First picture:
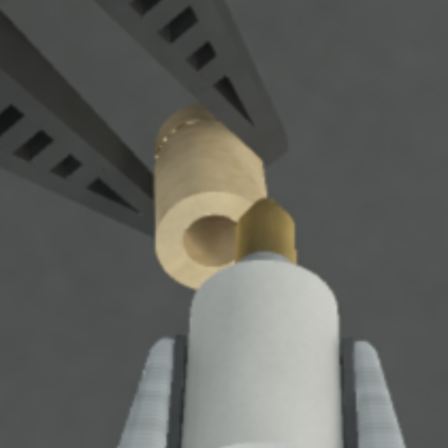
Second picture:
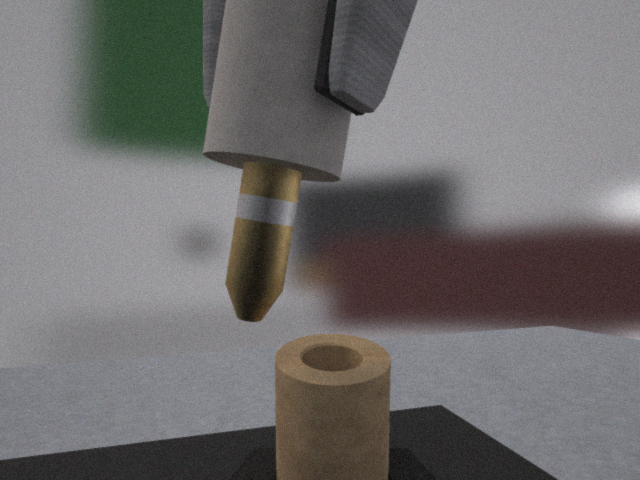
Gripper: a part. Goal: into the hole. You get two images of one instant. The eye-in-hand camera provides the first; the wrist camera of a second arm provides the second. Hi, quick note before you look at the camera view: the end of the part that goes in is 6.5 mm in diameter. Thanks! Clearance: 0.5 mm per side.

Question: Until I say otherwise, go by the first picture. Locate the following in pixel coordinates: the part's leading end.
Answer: (265, 207)
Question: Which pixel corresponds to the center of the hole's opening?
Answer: (214, 242)
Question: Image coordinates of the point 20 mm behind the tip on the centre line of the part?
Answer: (263, 333)
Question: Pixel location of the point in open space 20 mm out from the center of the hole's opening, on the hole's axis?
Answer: (221, 342)
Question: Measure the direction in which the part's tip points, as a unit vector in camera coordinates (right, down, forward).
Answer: [0.01, -0.70, 0.72]
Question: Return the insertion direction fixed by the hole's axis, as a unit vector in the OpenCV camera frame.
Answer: [-0.07, -0.57, 0.82]
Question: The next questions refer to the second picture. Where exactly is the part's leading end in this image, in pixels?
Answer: (249, 317)
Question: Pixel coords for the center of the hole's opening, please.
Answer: (332, 355)
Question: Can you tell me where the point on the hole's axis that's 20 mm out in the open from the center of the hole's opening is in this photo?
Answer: (333, 191)
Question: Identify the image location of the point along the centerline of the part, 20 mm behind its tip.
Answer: (277, 143)
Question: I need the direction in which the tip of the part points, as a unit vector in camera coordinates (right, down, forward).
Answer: [-0.16, 0.99, 0.04]
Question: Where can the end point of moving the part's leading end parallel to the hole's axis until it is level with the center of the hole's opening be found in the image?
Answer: (250, 365)
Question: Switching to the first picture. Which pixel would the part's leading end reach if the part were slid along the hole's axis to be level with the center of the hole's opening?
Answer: (262, 182)
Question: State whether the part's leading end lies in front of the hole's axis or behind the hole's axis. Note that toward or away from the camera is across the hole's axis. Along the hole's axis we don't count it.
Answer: In front
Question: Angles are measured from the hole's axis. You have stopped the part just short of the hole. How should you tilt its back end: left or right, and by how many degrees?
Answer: Right, 5.4°
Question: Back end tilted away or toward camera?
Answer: away
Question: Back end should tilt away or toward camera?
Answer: toward
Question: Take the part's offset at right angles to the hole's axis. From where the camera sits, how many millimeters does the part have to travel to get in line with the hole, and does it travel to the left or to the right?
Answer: 6.4 mm, to the left
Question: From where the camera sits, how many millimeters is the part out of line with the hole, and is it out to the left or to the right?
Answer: 6.4 mm, to the right
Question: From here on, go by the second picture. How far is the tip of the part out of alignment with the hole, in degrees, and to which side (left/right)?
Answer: 9.7 degrees, left
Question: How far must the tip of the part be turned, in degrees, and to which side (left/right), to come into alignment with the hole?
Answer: 9.7 degrees, right
